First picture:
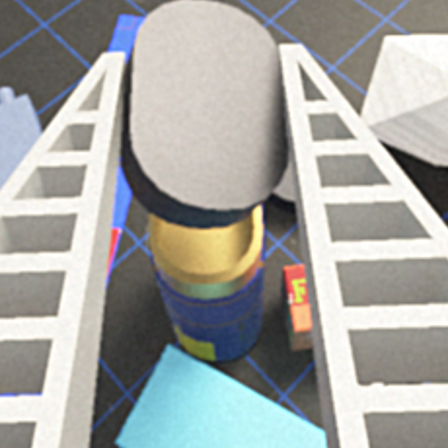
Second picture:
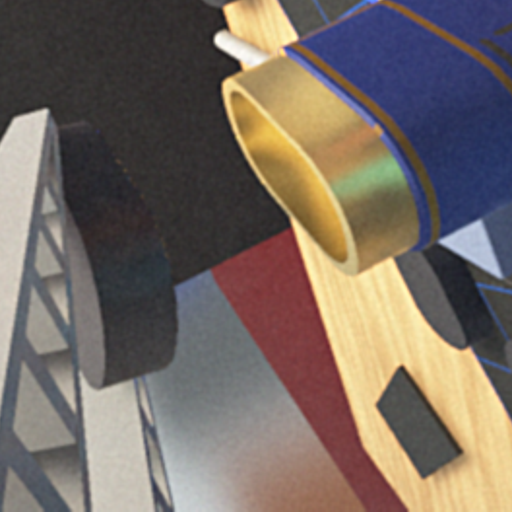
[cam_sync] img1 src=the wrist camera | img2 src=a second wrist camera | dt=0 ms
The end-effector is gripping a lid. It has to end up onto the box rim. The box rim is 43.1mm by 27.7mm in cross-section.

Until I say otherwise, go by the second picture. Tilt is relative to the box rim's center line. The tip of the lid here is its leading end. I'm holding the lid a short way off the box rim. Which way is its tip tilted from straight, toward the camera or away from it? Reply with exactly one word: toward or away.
away

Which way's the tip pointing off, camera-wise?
Away from the camera.

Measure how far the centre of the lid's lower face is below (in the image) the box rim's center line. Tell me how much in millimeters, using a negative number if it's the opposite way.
-2.9

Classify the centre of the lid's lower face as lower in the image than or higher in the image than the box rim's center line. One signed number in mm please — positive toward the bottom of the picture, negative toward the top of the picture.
-2.9

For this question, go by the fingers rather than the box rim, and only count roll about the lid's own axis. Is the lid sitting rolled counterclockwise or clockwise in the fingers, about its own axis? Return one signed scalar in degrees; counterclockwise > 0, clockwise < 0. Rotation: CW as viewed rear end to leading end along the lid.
0

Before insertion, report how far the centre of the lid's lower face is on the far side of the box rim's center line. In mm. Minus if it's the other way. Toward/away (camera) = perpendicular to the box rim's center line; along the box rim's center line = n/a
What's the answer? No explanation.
2.9

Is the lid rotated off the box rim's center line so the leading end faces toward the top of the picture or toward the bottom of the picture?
down
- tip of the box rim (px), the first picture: (204, 198)
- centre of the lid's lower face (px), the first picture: (195, 122)
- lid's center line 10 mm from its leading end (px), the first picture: (208, 100)
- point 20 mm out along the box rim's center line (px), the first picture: (199, 163)
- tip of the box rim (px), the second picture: (282, 171)
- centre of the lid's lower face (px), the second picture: (118, 235)
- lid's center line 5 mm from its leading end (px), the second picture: (93, 241)
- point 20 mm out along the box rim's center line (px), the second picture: (184, 220)
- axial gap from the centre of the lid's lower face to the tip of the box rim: 31.8 mm
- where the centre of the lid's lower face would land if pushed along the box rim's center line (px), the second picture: (271, 159)
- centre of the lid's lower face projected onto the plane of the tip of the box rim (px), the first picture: (203, 183)
